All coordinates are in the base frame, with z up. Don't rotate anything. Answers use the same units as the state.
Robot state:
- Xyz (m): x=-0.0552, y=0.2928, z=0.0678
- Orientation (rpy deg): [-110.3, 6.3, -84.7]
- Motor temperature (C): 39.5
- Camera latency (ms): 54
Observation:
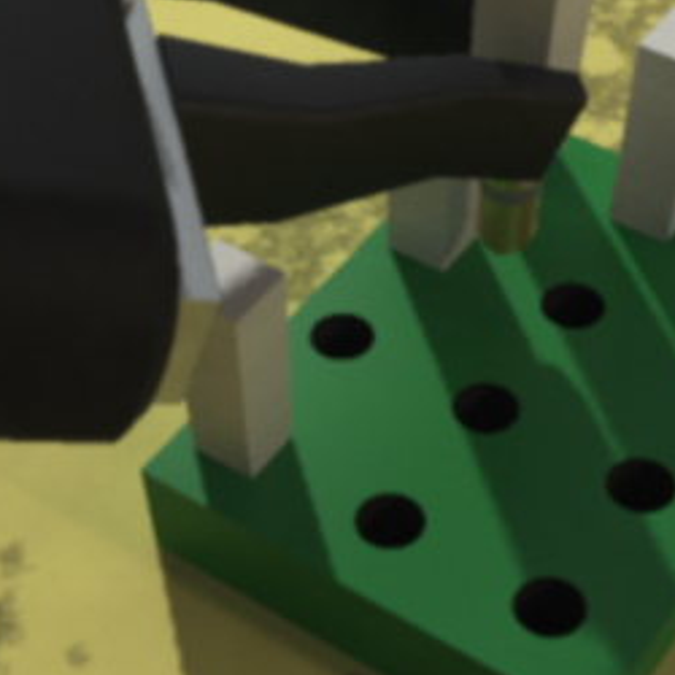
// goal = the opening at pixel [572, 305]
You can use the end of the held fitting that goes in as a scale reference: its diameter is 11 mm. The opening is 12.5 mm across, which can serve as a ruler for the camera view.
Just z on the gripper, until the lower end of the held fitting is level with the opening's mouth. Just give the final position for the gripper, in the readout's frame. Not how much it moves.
x=-0.0552, y=0.2928, z=0.0569
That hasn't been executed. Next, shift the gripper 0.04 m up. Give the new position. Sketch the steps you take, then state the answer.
Now at x=-0.0552, y=0.2928, z=0.0678
Move by x=0.0000, y=0.0000, z=0.0400
x: -0.0552 + 0.0000 = -0.0552
y: 0.2928 + 0.0000 = 0.2928
z: 0.0678 + 0.0400 = 0.1078
Final answer: x=-0.0552, y=0.2928, z=0.1078
